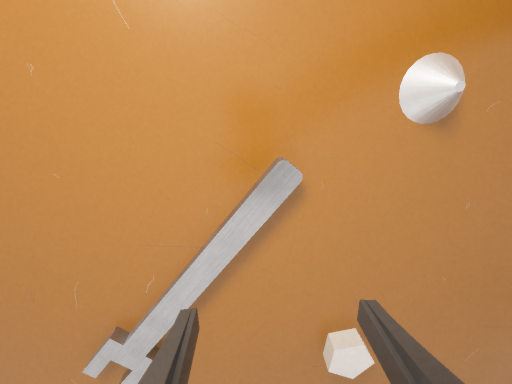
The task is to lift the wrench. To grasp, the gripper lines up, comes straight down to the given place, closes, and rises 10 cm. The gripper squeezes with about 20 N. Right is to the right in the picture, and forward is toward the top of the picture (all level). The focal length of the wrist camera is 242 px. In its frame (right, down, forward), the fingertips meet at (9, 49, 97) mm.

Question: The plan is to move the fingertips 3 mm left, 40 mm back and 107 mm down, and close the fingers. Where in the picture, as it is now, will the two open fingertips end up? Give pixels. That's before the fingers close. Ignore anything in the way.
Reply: (221, 253) and (295, 250)

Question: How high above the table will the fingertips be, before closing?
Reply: 6 mm

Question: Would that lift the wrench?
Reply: No.

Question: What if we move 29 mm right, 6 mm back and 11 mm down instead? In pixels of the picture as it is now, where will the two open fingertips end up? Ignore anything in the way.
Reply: (268, 305) and (407, 298)

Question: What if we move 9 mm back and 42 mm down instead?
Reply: (213, 270) and (324, 265)

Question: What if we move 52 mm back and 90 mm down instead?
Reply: (223, 278) and (301, 275)

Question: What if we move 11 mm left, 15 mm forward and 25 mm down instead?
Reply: (182, 251) and (315, 245)

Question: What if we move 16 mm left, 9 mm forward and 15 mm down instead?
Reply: (167, 276) and (311, 269)

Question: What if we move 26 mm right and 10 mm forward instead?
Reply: (263, 295) and (425, 287)

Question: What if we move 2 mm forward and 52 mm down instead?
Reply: (214, 245) and (319, 240)
